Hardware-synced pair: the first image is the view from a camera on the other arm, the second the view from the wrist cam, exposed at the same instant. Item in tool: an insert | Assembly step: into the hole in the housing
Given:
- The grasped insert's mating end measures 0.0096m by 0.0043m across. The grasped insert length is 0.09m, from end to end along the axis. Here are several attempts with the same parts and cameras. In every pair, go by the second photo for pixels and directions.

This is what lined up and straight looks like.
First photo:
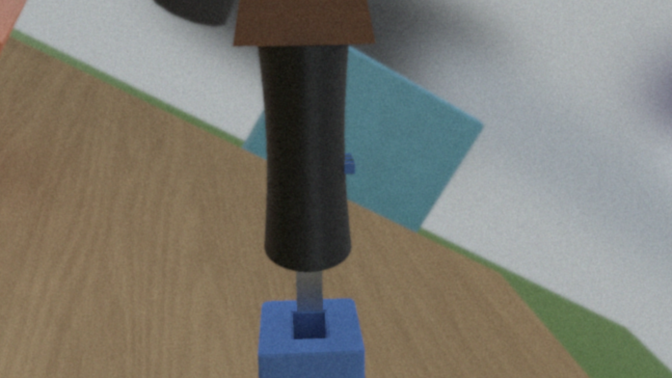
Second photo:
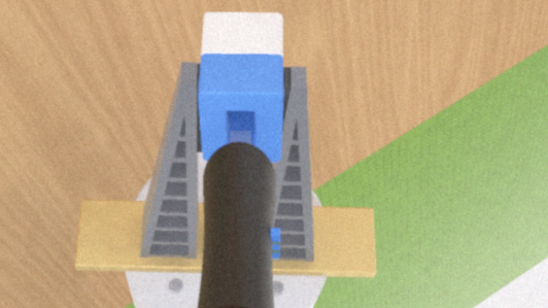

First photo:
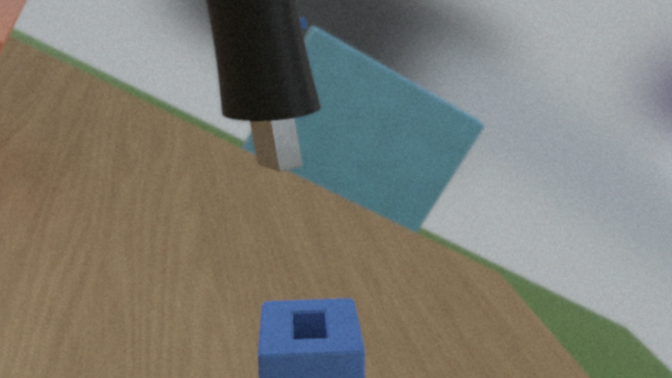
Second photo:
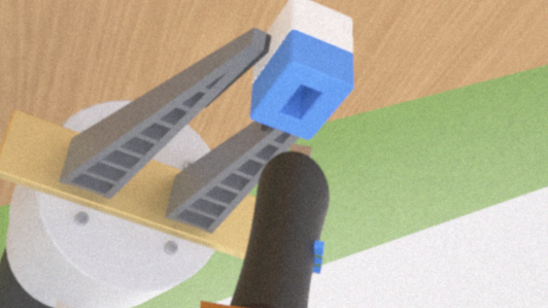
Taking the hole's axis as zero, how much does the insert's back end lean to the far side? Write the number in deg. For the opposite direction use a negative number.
-3
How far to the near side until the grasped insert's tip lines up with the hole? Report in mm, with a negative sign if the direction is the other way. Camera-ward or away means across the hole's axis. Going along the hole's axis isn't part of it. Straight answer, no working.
-10
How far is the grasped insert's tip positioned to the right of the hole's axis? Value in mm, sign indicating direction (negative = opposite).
0
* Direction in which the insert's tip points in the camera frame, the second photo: [0.17, -0.71, 0.68]
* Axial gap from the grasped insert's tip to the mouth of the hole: 26 mm

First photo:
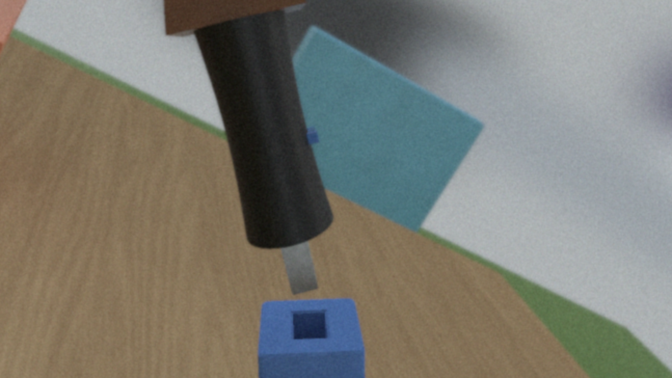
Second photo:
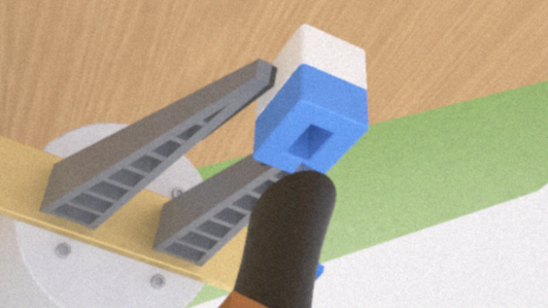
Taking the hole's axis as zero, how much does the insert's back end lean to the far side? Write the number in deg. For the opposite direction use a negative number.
-9
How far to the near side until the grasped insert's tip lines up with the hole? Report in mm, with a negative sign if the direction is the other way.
2
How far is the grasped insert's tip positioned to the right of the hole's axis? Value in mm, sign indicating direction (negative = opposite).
-2
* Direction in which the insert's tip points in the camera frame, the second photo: [0.19, -0.63, 0.75]
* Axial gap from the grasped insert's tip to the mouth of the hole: 8 mm

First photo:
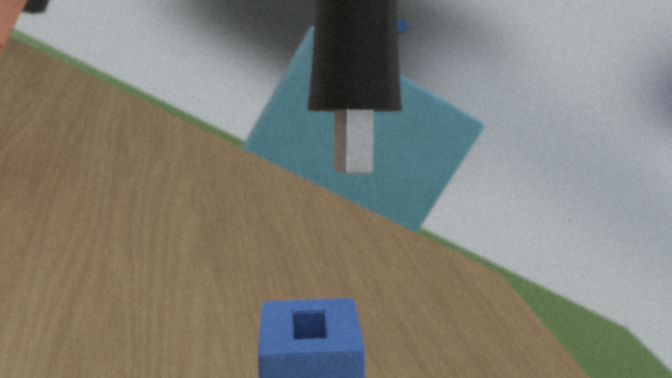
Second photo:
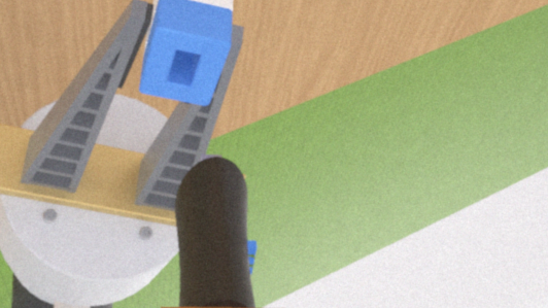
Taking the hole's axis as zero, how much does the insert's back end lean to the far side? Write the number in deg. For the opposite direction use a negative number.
-9
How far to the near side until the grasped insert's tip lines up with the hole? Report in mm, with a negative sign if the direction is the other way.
2
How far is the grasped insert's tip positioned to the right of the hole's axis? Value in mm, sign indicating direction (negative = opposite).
7
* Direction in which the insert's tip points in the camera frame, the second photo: [-0.09, -0.67, 0.74]
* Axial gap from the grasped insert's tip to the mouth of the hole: 27 mm
